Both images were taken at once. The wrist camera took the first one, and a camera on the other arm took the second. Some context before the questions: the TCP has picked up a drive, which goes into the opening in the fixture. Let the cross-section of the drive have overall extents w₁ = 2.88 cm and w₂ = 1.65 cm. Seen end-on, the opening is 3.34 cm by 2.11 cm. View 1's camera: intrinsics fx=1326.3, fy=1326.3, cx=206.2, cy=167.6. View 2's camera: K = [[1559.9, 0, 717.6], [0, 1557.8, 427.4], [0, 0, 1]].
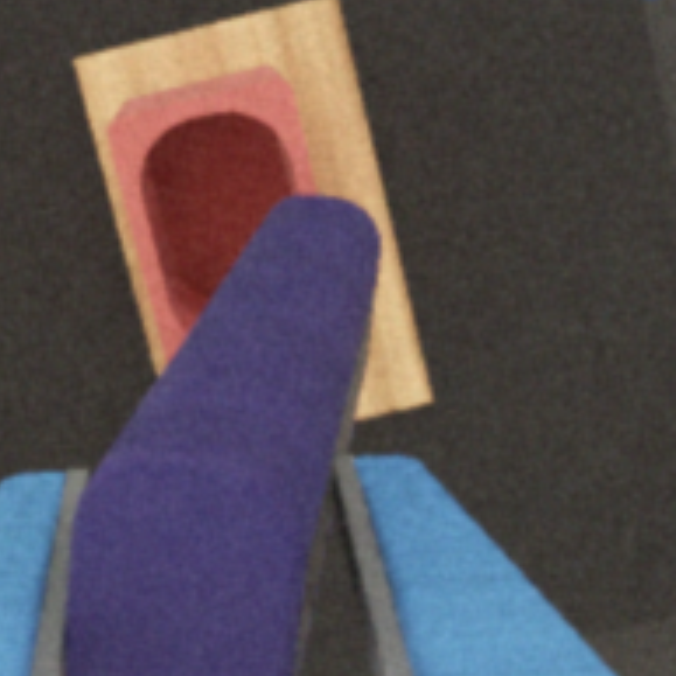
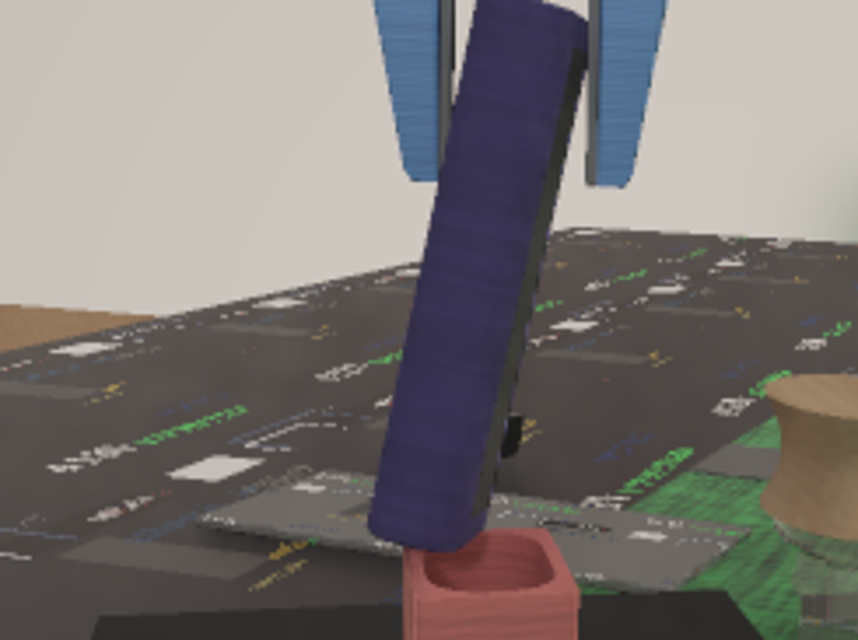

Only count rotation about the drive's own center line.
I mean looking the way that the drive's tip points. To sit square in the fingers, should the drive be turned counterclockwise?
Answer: Yes
